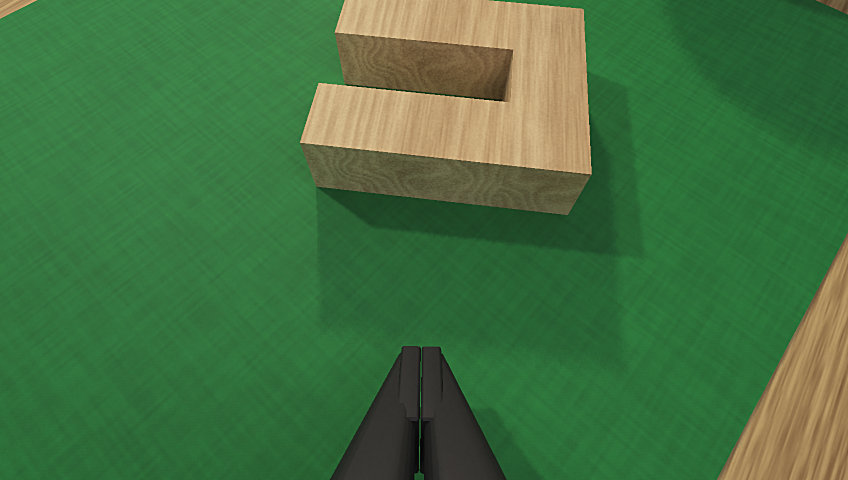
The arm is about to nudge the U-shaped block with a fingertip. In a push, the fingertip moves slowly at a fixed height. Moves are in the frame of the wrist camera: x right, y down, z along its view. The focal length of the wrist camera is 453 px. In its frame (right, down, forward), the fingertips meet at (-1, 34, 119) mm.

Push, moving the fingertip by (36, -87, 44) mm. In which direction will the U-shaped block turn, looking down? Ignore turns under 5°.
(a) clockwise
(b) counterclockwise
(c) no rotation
b
